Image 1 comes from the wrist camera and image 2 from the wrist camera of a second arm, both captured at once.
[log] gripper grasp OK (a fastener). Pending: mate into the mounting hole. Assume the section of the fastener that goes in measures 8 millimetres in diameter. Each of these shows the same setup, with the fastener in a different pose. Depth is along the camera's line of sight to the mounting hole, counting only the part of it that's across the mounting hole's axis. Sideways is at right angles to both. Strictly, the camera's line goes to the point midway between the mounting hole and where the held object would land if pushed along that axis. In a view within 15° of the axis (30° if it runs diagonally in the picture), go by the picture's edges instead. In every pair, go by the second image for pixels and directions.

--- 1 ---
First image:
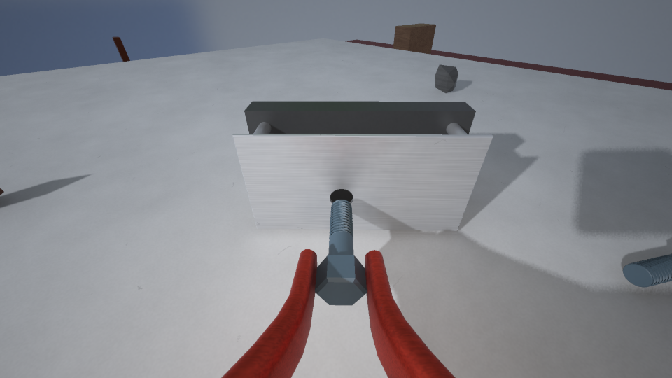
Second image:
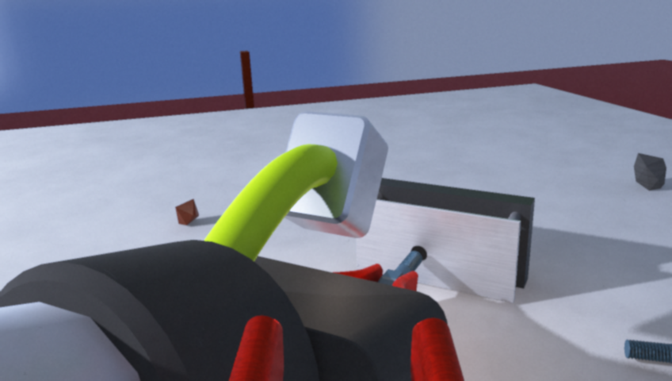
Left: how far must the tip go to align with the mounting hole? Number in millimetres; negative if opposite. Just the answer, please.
0
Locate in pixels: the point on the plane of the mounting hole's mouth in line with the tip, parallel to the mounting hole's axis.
(418, 253)
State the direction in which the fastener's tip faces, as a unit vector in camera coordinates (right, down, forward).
[0.47, -0.31, 0.83]

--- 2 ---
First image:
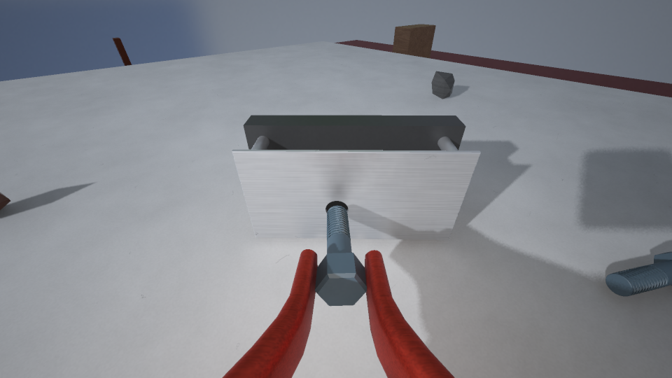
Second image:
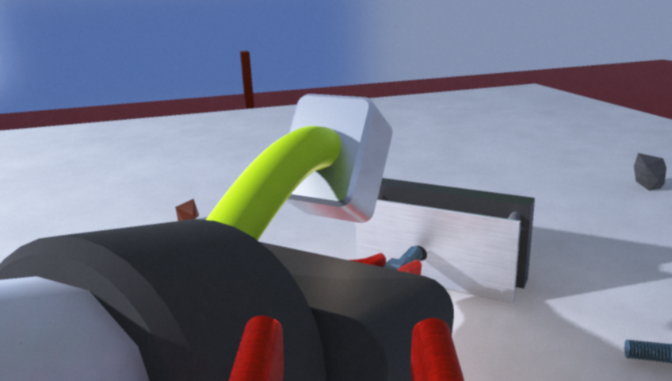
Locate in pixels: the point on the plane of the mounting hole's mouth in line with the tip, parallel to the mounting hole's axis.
(419, 248)
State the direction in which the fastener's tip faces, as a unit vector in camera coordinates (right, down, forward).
[0.42, -0.21, 0.88]

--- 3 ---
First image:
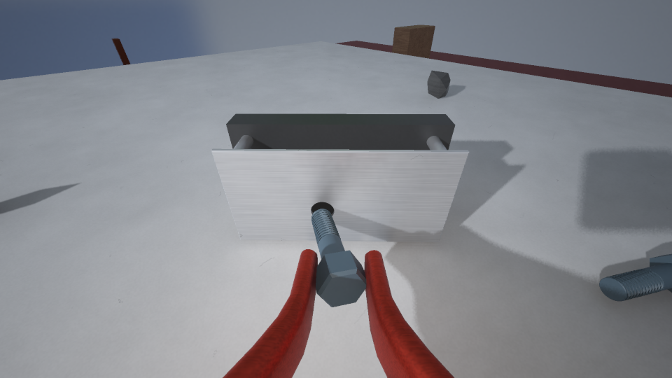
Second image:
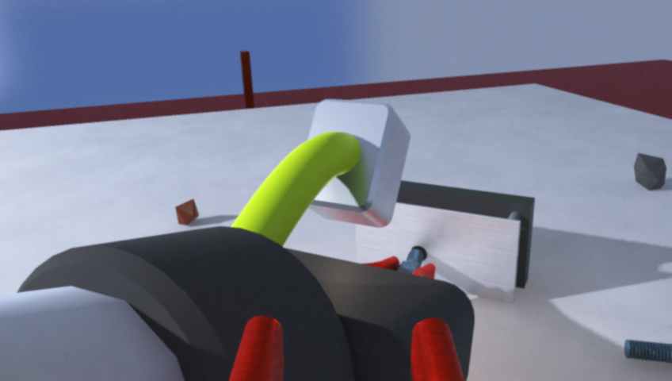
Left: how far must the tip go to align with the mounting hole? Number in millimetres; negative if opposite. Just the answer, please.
0
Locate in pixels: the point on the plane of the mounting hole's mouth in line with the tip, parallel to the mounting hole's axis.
(418, 252)
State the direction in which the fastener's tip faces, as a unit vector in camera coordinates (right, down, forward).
[0.24, -0.19, 0.95]
